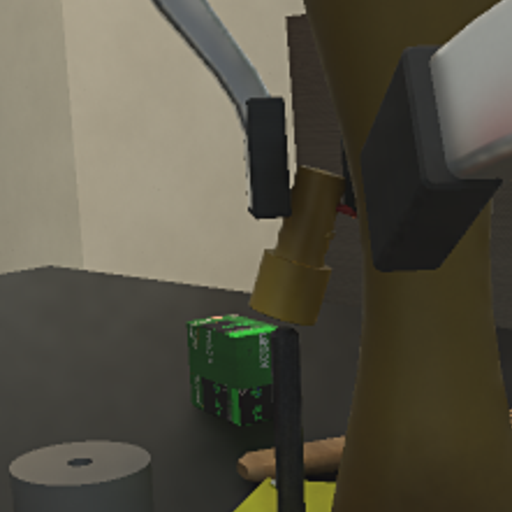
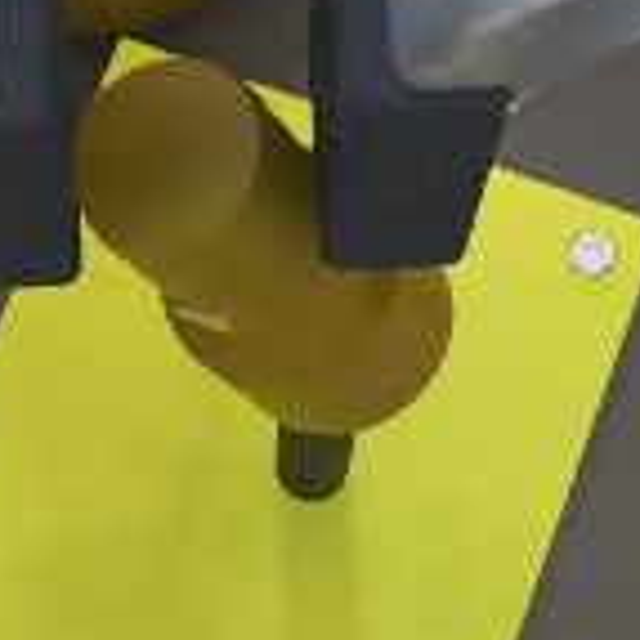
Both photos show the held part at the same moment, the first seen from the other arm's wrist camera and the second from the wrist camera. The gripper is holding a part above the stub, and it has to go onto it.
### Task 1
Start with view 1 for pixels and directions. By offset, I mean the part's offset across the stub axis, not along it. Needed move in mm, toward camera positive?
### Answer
2.3 mm
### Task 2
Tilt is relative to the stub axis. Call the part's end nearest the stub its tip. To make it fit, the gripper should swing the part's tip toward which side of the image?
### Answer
Right
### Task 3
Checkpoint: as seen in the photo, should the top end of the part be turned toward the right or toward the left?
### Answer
left
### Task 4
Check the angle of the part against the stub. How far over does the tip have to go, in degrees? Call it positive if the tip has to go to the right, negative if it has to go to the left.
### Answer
+19°
